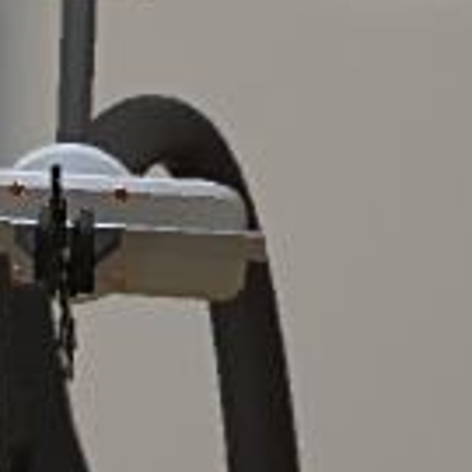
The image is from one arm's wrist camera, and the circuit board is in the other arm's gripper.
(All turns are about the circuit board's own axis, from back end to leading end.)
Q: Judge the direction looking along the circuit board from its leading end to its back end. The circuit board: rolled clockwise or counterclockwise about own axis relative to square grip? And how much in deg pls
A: counterclockwise, 6 deg
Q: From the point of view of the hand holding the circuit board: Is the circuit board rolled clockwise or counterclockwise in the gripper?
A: clockwise
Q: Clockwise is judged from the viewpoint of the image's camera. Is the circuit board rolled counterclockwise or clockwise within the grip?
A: counterclockwise
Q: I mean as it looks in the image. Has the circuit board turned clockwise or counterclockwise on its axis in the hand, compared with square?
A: counterclockwise
